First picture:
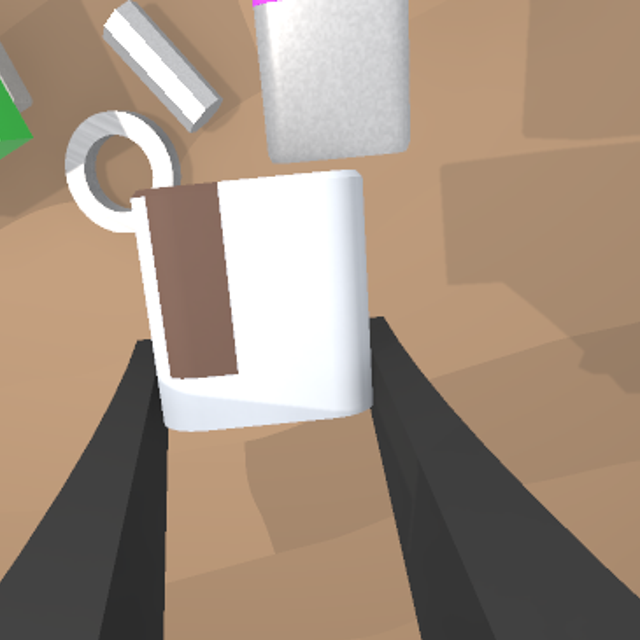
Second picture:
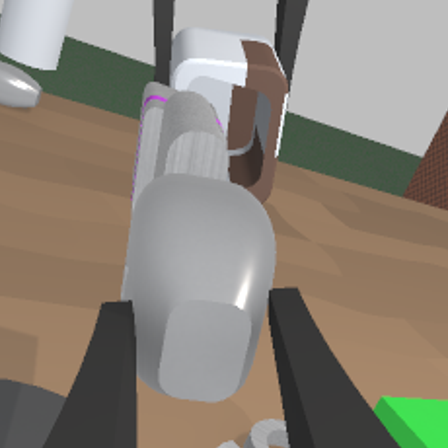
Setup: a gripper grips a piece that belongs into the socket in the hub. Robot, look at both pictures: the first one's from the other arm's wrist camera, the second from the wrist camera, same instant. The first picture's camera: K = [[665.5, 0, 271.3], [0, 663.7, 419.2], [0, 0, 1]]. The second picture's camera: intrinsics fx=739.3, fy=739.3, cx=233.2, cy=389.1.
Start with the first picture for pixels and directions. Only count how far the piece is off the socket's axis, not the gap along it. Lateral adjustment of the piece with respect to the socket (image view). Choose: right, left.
Left

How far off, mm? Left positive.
-12.8 mm

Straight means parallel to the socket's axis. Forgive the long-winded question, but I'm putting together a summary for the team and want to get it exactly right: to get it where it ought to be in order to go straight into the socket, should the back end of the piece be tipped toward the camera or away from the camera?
Away

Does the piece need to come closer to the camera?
Yes.

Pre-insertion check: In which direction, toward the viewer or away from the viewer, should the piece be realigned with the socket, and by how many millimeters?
Toward the viewer, 1.5 mm
